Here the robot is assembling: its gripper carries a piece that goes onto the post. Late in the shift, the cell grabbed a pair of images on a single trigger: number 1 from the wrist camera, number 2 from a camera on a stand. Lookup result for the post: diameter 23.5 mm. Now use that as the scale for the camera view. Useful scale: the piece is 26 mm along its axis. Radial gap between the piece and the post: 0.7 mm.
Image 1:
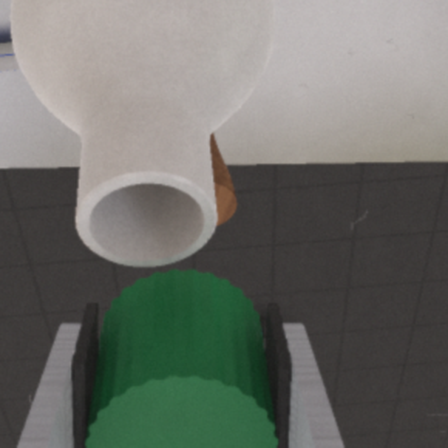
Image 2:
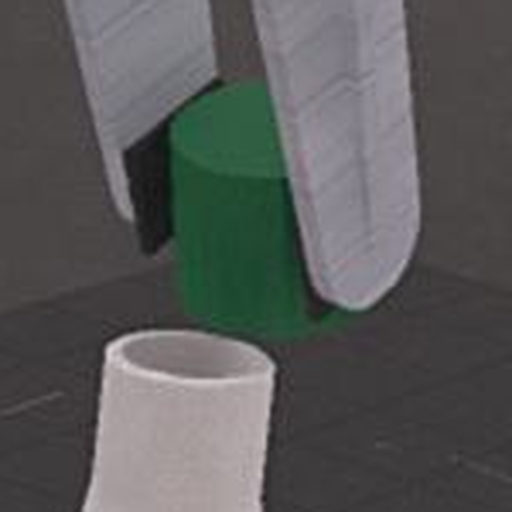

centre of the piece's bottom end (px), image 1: (181, 335)
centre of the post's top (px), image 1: (147, 223)
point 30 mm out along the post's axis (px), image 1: (149, 391)
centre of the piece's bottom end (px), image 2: (279, 285)
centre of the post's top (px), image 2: (190, 356)
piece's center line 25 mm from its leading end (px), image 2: (273, 131)
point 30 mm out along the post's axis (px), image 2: (213, 146)
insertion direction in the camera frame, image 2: [-0.11, 0.99, 0.11]
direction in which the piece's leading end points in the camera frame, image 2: [0.02, 0.93, 0.35]
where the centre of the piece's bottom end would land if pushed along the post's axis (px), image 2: (276, 314)
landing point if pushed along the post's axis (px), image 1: (180, 315)
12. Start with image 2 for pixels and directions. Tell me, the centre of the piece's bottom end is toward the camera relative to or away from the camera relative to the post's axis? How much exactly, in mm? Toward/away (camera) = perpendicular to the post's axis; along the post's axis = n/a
away, 24.2 mm
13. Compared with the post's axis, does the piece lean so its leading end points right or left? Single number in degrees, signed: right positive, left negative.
+7.7
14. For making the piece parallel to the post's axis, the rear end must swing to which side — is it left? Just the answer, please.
no
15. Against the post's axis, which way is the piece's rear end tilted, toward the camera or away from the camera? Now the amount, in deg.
toward, 14.1 deg
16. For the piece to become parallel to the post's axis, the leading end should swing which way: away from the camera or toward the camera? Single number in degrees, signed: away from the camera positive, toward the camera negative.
-14.1
